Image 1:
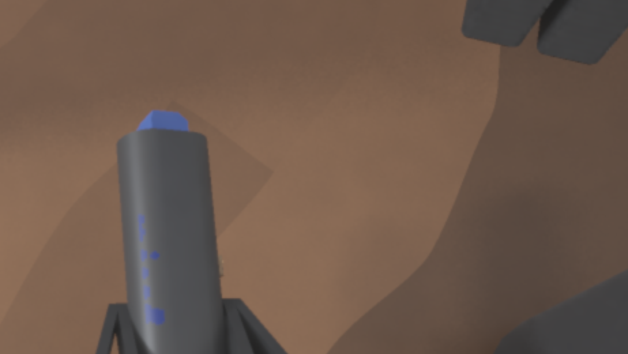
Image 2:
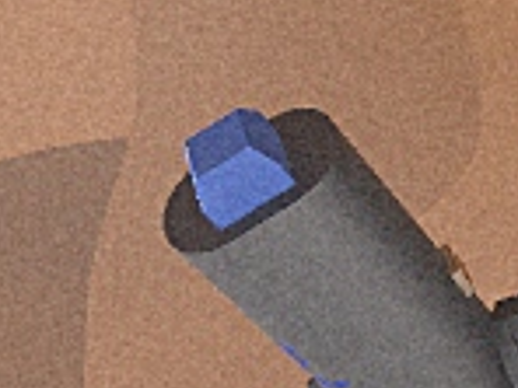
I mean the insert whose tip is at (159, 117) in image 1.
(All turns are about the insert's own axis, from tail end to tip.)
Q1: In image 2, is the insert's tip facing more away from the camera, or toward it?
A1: toward
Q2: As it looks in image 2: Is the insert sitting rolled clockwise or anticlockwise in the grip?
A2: anticlockwise
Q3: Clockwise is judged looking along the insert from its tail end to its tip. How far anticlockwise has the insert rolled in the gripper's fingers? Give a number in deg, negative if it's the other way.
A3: -17
